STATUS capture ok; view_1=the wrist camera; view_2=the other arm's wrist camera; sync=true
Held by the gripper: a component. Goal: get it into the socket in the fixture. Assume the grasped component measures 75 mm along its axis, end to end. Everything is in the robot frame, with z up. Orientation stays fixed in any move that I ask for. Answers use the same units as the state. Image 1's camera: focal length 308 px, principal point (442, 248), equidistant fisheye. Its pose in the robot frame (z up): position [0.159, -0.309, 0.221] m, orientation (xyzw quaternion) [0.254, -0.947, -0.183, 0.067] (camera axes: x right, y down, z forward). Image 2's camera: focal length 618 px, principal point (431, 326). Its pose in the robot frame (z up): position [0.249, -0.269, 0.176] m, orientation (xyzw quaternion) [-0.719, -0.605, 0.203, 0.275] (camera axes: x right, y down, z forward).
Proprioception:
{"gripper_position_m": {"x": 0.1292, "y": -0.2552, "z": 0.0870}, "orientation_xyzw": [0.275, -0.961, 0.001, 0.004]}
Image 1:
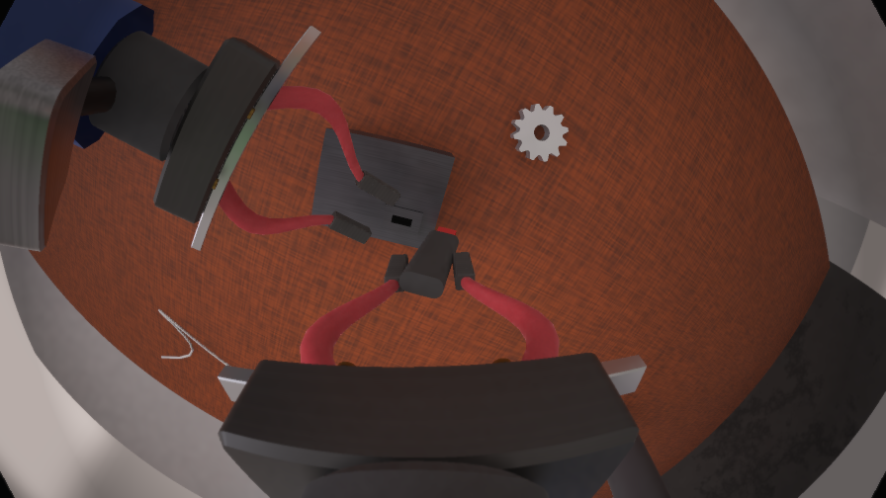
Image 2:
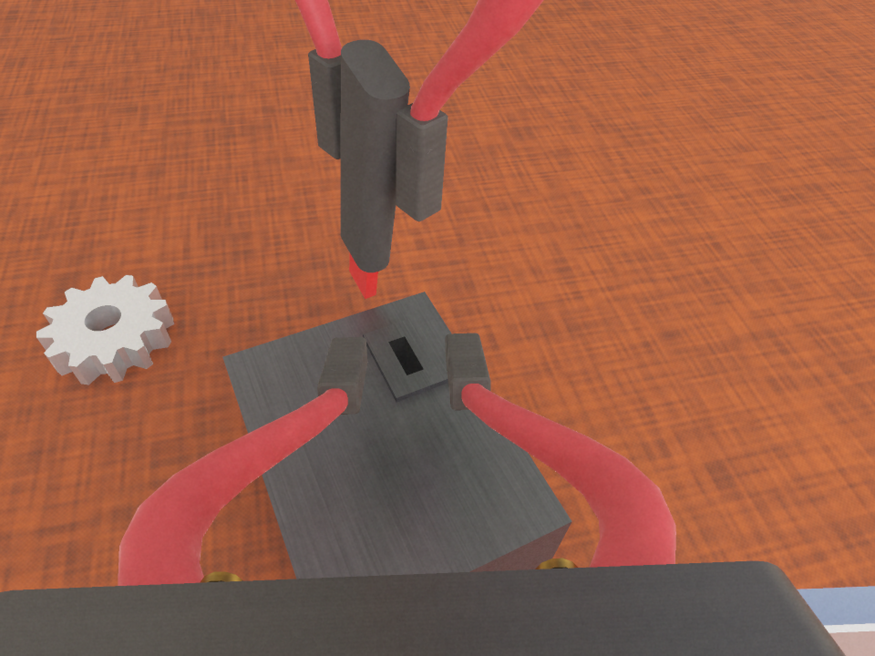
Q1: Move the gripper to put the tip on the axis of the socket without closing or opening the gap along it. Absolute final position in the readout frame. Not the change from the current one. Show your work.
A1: Now at {"x": 0.1292, "y": -0.2552, "z": 0.0870}
Move by {"x": 0.0274, "y": 0.0087, "z": 0.0000}
x: 0.1292 + 0.0274 = 0.1566
y: -0.2552 + 0.0087 = -0.2465
z: 0.0870 + 0.0000 = 0.0870
So: {"x": 0.1566, "y": -0.2465, "z": 0.0870}
